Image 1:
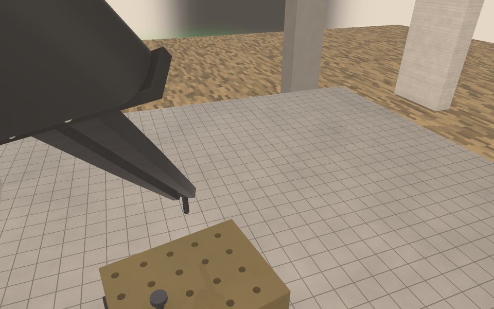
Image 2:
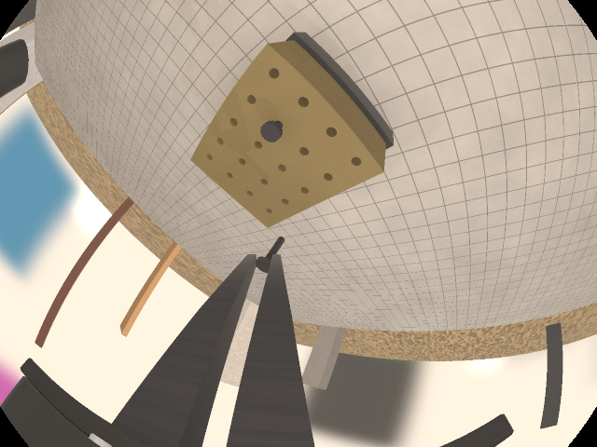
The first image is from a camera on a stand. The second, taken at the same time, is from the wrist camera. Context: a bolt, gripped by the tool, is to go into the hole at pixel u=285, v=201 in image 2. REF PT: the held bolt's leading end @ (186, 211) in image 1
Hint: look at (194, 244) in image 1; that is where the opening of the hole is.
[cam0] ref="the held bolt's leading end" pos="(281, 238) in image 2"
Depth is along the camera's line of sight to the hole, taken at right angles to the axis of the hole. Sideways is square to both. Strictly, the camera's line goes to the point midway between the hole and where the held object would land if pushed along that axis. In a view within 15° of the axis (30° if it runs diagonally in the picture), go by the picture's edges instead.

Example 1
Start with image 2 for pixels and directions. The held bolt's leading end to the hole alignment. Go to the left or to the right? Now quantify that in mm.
Left, 8.6 mm
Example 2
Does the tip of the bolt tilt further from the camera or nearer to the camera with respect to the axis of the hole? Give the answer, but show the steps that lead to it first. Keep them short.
If it were straight, the bolt would be seen about 59° from end-on
It's seen about 54° from end-on
Its back end leans 59 - 54 = 5° nearer to the camera, so its tip points further from the camera
So: Further
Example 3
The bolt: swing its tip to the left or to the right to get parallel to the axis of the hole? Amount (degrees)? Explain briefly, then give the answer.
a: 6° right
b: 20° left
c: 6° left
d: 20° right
Tip at (281, 238)
20 mm back along its center line: (264, 265)
If it were straight, that would be at (267, 268)
The difference has a component of 4.0 px to the left
At about 1.96 px/mm, that's 4.0 / 1.96 = 2.0 mm
Its back end leans asin(2.0 / 20) = 6° that way, so its tip points to the right
So: c
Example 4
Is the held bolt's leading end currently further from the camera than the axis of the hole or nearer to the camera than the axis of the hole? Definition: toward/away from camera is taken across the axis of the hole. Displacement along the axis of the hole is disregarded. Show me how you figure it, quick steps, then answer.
Image 2: tip at (281, 238), hole at (285, 201)
Image 1: tip at (186, 211), hole at (194, 244)
Let g be the gap along the axis, d the offset away from image 2's camera, and s the offset to the right in image 2
s ≈ 8.6 mm
In image 2 it looks 18.9 mm out along the axis: 0.76 g + 0.64 d - 0.03 s = 18.9
In image 1 it looks -3.4 mm across the axis (right is positive): 0.75 d - 0.66 s = -3.4
Solving: g = 22.7 mm, d = 3.0 mm
So: Further
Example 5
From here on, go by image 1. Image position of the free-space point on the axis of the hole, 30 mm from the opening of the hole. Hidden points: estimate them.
(191, 210)
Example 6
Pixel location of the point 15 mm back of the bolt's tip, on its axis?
(184, 196)
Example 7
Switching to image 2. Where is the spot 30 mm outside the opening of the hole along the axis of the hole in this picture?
(263, 239)
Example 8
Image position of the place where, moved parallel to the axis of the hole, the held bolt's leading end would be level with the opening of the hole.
(296, 210)
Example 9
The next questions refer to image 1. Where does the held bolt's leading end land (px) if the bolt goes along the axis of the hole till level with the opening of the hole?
(189, 236)
